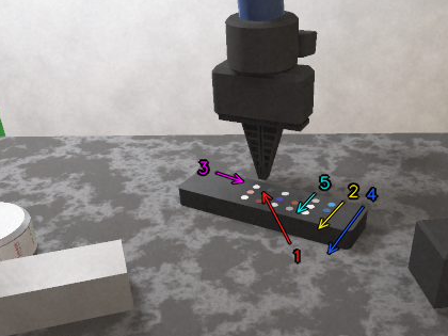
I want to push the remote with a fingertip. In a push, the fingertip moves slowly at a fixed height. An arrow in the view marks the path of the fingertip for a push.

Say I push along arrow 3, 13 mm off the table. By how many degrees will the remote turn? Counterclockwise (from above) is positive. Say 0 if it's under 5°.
0
